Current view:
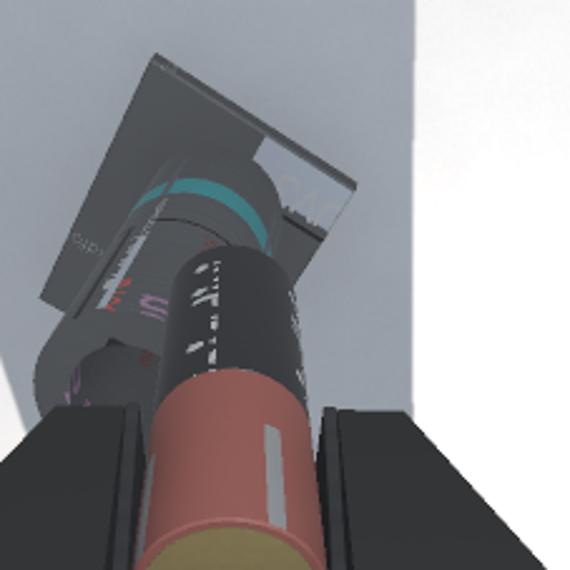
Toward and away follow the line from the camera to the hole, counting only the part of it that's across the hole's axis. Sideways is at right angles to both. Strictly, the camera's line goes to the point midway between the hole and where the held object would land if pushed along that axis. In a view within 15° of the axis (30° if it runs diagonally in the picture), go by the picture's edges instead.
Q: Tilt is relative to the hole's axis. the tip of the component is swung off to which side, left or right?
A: left
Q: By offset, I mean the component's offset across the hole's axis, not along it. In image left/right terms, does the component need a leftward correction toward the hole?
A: Yes
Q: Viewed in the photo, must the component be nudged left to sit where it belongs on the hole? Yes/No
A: Yes
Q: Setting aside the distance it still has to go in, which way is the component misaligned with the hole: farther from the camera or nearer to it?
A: Nearer
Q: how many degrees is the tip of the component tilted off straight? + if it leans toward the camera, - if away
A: -3°
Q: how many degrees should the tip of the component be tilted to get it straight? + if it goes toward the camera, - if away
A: +3°
